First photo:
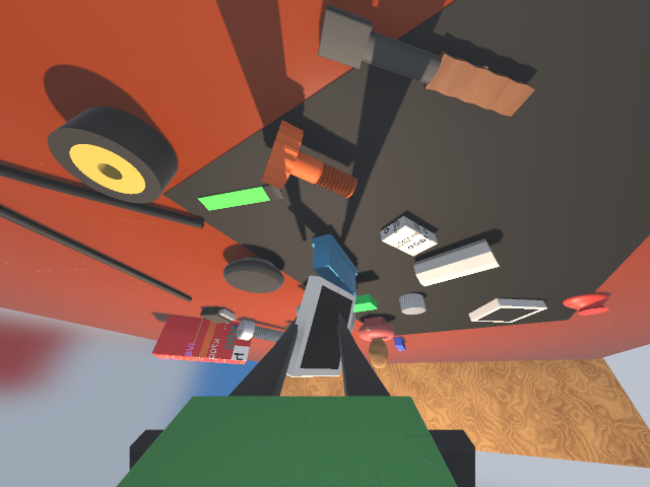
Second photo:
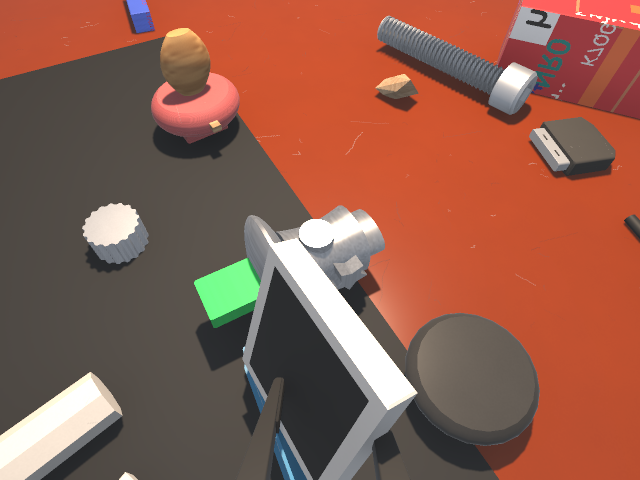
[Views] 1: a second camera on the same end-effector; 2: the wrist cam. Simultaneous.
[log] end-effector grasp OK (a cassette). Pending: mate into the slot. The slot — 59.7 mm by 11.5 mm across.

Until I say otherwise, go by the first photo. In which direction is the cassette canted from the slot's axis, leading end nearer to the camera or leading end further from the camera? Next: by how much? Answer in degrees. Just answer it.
14 degrees nearer
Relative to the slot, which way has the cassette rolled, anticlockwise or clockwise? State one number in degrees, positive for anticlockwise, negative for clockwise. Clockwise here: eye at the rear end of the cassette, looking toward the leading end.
7
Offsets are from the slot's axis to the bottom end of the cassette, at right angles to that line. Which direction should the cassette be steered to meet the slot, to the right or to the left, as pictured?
It should be steered to the right.
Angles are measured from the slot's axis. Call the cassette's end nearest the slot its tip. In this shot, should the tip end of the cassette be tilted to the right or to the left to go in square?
It should be tilted to the left.
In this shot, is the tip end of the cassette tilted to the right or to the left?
It's tilted to the right.
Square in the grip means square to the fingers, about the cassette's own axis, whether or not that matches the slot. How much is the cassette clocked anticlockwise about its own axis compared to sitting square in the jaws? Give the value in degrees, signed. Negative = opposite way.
34
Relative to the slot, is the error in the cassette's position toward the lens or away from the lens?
Toward the lens
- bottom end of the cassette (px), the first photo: [335, 286]
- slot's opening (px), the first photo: [336, 283]
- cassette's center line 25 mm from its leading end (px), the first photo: [327, 318]
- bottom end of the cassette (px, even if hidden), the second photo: [288, 418]
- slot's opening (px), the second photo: [286, 412]
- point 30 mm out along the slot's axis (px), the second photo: [282, 389]
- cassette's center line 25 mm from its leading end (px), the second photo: [304, 383]
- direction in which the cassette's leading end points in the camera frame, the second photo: [-0.25, 0.74, 0.63]
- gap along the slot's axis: 4.4 mm
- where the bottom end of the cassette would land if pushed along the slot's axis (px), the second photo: [289, 421]
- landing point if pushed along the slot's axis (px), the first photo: [335, 281]
